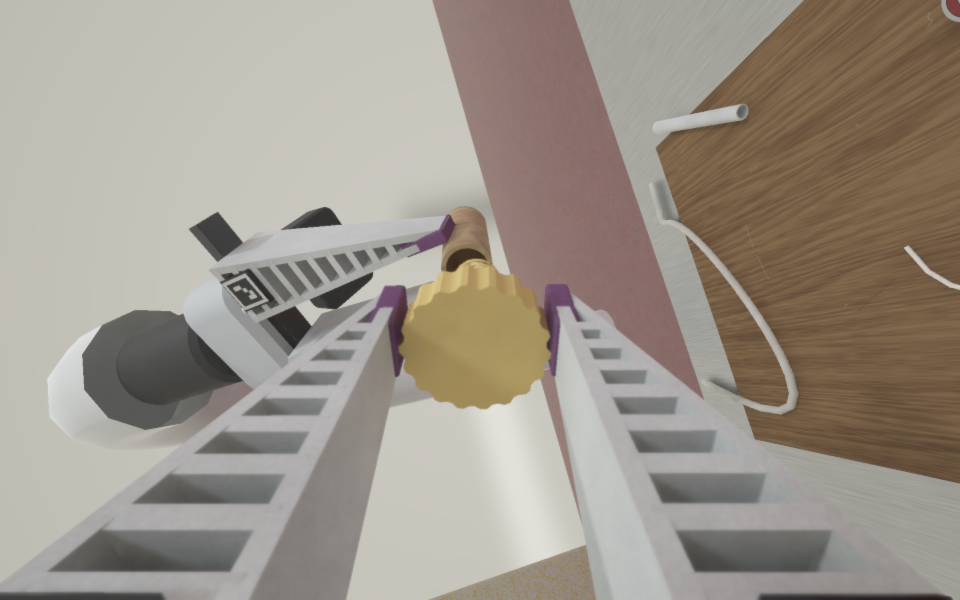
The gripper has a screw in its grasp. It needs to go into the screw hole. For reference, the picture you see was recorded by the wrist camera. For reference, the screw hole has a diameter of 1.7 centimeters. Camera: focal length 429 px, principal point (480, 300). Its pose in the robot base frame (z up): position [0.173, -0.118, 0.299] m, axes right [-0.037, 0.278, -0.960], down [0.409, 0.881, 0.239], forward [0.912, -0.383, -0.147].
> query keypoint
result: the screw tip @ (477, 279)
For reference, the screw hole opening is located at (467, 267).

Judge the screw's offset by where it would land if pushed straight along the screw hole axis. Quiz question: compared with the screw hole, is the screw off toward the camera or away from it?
Toward it

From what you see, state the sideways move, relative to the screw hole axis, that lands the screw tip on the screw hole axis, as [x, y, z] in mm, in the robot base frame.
[7.0, 4.0, 4.0]

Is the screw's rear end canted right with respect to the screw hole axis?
No

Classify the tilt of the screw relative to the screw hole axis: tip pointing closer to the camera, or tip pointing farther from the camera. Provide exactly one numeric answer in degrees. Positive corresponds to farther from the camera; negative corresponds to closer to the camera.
2

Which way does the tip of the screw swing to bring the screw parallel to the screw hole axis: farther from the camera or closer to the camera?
Closer

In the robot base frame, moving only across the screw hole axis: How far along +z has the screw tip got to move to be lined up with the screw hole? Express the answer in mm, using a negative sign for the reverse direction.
4

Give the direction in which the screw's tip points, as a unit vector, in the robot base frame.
[0.60, -0.76, -0.25]
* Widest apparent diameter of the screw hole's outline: 42 px
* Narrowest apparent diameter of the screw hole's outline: 38 px
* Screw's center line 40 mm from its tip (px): (475, 348)
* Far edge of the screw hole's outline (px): (468, 286)
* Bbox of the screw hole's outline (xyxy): [445, 248, 488, 286]
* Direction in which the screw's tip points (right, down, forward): [0.01, -0.48, 0.88]
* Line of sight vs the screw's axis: 26°
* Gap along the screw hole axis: 26 mm
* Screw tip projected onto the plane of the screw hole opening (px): (474, 248)
